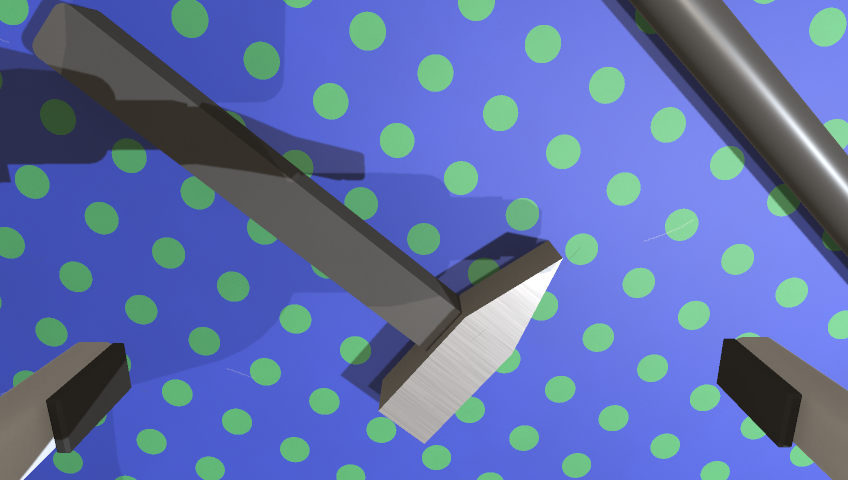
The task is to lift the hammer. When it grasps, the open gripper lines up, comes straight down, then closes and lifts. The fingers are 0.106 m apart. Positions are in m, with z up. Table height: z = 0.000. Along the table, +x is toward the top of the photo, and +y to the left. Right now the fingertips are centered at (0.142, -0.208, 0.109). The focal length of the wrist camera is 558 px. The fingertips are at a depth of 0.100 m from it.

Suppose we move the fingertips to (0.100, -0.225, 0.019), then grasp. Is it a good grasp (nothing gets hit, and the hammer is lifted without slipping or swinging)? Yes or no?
Yes

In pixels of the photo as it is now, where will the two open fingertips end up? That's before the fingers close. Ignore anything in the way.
(322, 344) and (620, 342)

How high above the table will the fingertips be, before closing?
0.019 m

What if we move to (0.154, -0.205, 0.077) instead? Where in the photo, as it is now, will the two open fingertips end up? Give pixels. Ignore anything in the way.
(181, 248) and (644, 244)

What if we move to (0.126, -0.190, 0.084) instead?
(114, 373) and (575, 369)

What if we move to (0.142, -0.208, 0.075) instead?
(201, 294) and (645, 291)

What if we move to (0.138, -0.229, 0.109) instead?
(248, 385) and (831, 380)

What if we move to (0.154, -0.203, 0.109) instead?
(89, 299) and (700, 294)

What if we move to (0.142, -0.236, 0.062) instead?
(328, 275) and (735, 272)

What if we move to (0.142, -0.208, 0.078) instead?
(195, 299) and (651, 296)
